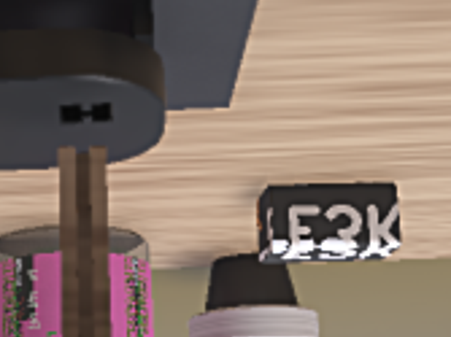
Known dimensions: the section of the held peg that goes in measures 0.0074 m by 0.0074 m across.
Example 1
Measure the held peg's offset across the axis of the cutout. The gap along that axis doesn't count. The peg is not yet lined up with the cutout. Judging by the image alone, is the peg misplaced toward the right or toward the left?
Toward the left
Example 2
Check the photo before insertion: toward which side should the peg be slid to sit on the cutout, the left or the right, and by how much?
The right, 0.8 mm
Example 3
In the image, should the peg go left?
No
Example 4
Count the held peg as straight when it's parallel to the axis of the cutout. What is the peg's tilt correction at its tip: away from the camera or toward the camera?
The tip needs 4.7° toward the camera.
